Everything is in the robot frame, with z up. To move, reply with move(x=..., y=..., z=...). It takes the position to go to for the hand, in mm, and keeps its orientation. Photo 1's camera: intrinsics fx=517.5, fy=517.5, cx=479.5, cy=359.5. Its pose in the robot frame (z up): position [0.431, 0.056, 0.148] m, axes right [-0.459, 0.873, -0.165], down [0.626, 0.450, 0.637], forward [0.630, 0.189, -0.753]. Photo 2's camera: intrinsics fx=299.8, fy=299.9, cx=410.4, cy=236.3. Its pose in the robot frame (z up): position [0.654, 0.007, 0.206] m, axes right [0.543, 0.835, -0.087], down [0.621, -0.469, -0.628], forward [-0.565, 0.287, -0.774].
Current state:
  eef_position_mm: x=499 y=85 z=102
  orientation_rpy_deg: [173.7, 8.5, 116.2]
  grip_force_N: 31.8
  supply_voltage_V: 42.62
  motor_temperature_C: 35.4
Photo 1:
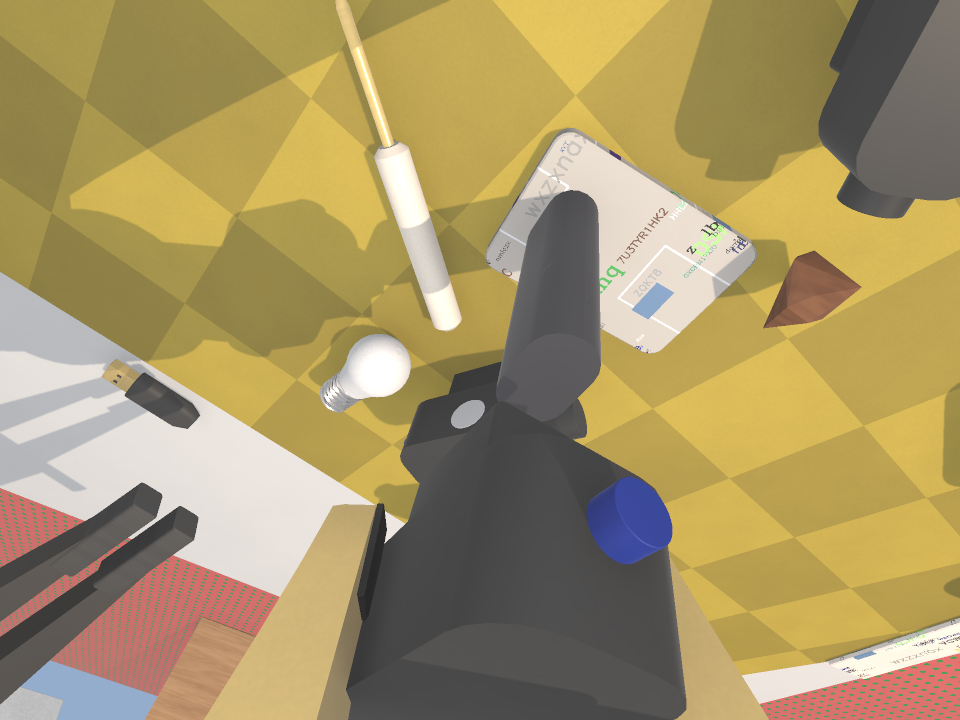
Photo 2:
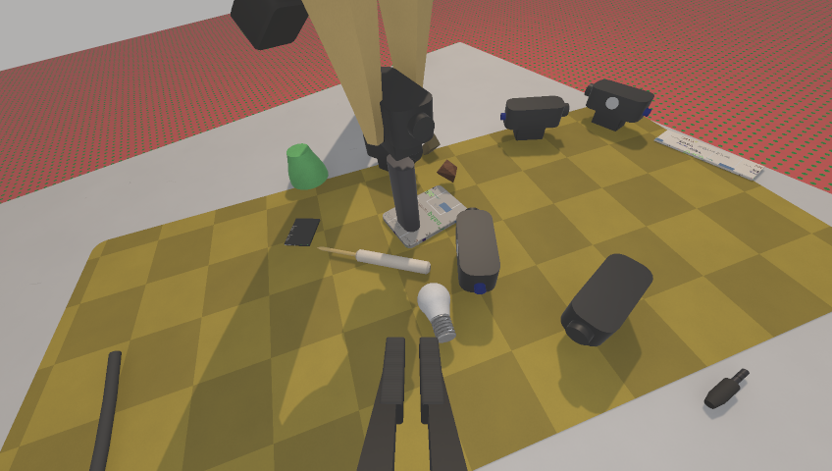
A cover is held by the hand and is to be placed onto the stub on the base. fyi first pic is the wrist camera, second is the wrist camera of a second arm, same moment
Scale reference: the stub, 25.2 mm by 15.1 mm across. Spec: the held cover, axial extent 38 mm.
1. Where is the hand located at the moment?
x=499 y=85 z=102
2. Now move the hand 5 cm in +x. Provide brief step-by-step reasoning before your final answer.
Now at x=499 y=85 z=102
Move by x=50 y=0 z=0
x: 499 + 50 = 549
y: 85 + 0 = 85
z: 102 + 0 = 102
Answer: move(x=549, y=85, z=102)
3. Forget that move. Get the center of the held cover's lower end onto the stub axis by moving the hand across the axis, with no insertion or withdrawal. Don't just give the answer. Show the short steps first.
Now at x=499 y=85 z=102
Move by x=-8 y=3 z=0
x: 499 - 8 = 491
y: 85 + 3 = 88
z: 102 + 0 = 102
Answer: move(x=491, y=88, z=102)
